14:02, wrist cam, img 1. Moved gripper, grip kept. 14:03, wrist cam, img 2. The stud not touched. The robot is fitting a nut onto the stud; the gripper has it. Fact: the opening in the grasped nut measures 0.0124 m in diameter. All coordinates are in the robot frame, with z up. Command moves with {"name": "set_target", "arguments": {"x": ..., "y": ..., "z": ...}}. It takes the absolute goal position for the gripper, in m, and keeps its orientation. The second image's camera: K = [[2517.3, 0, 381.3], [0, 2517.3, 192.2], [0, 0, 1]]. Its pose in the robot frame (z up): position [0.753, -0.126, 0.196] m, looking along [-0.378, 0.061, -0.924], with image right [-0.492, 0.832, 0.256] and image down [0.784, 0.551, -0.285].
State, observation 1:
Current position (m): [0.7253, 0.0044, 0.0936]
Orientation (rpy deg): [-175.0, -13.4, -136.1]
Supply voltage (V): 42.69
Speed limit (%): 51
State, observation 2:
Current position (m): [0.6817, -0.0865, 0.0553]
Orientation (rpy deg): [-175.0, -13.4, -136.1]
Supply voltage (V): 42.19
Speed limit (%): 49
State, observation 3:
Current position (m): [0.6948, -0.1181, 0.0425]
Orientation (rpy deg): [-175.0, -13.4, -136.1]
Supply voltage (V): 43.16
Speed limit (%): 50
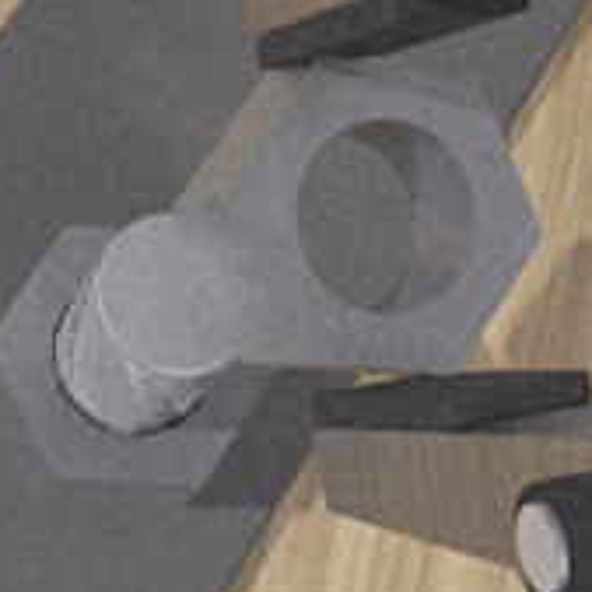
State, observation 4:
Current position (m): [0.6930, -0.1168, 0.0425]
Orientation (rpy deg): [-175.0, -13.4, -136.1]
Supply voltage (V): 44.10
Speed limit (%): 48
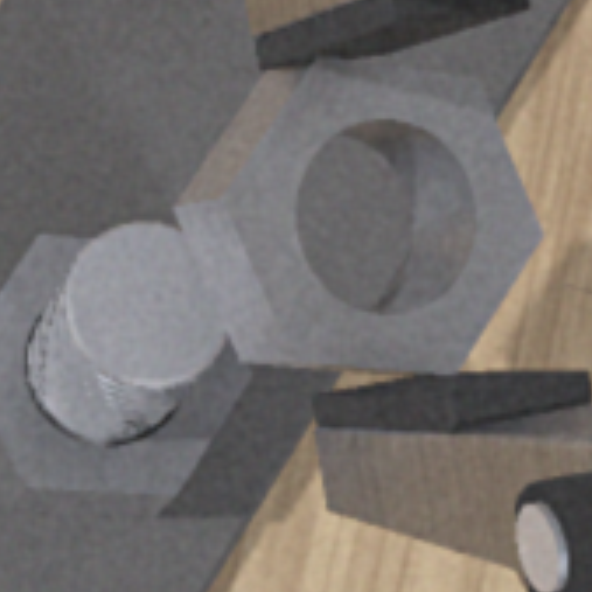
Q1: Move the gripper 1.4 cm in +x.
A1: {"name": "set_target", "arguments": {"x": 0.7070, "y": -0.1168, "z": 0.0425}}
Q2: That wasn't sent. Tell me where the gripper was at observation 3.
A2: [0.6948, -0.1181, 0.0425]
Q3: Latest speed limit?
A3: 48%
